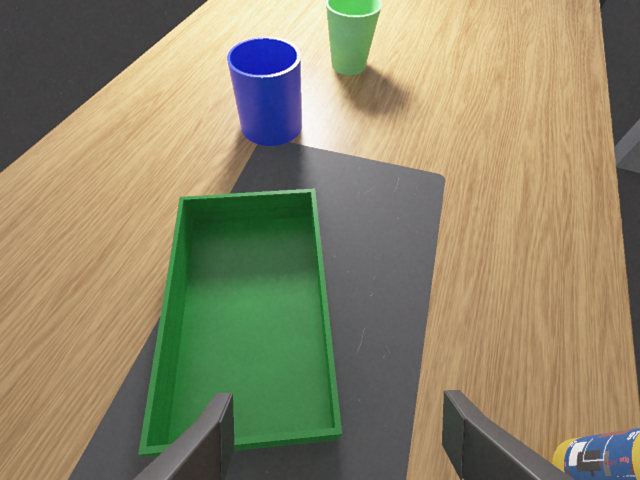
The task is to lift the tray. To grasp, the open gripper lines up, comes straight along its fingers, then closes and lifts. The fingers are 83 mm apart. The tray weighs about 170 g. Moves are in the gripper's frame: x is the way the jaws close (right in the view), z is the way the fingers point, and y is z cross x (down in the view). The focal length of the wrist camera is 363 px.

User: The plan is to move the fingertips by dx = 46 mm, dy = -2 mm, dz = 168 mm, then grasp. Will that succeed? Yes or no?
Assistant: No
